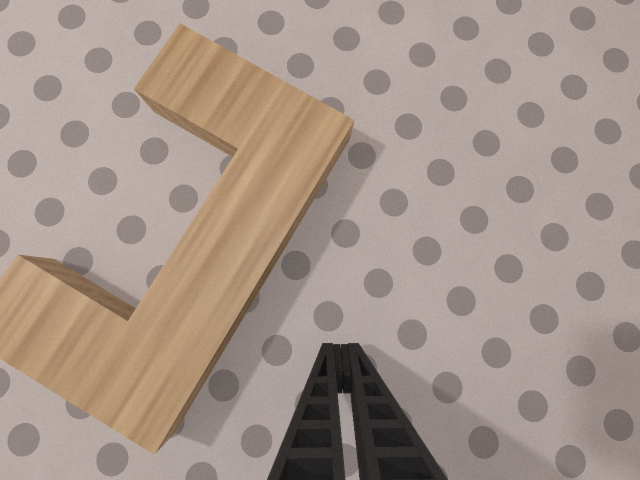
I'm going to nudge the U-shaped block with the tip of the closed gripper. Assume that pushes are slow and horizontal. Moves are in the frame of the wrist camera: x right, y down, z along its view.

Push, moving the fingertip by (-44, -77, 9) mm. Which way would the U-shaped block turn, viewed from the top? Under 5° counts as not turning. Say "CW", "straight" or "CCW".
CCW

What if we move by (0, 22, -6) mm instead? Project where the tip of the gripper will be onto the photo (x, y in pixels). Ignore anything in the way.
(341, 425)

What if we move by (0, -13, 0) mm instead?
(340, 315)

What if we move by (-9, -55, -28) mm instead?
(313, 181)
